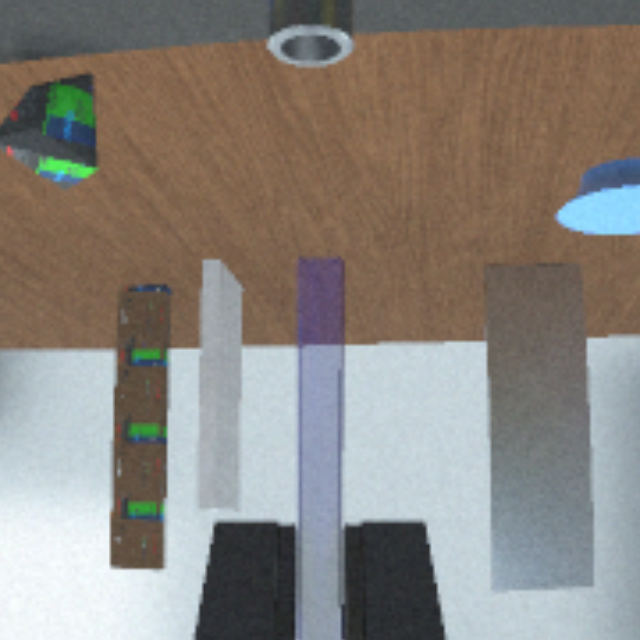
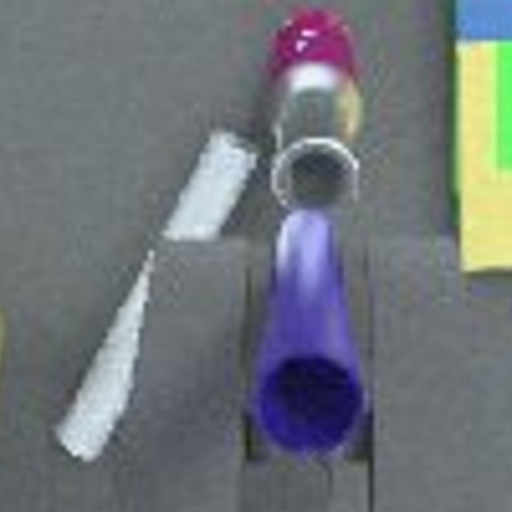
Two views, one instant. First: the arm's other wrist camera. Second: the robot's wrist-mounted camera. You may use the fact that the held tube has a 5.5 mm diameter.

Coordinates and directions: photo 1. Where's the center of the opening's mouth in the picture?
(310, 48)
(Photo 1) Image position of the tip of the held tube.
(320, 259)
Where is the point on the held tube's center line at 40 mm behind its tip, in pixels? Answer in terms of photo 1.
(319, 598)
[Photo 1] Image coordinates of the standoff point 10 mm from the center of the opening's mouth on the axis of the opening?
(310, 122)
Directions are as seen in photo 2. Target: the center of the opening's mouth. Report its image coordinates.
(316, 180)
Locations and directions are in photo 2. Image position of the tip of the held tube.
(306, 236)
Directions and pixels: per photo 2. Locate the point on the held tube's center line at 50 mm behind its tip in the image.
(307, 308)
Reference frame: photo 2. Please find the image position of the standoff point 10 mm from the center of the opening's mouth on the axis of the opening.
(316, 203)
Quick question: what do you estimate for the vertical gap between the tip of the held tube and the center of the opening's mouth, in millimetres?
26.7 mm
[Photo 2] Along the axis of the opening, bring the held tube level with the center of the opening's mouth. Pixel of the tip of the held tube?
(306, 170)
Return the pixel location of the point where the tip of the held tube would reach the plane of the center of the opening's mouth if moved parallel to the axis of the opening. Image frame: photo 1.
(320, 53)
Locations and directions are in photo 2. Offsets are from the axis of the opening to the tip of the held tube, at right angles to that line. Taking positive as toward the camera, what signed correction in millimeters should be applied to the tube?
-1.3 mm
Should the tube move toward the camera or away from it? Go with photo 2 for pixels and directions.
away
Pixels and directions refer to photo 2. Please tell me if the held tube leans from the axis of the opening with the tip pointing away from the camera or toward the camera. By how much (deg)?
Away, 11.7 degrees
